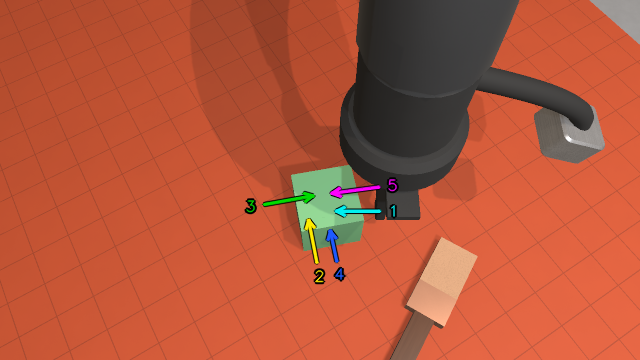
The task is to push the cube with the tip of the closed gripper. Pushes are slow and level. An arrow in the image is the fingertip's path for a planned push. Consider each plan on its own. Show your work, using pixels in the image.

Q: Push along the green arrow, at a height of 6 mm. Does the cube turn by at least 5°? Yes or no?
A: Center of mass: (326, 208)
Path: (264, 204) to (312, 195)
Looking along the push, its line passes 24 mm left of the center of mass.
Pushing on the left turns it clockwise.
Answer: Yes

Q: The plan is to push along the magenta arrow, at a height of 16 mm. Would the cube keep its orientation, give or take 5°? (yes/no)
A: Center of mass: (326, 208)
Path: (378, 187) to (332, 193)
Looking along the push, its line passes 19 mm right of the center of mass.
Pushing on the right turns it counterclockwise.
Answer: no
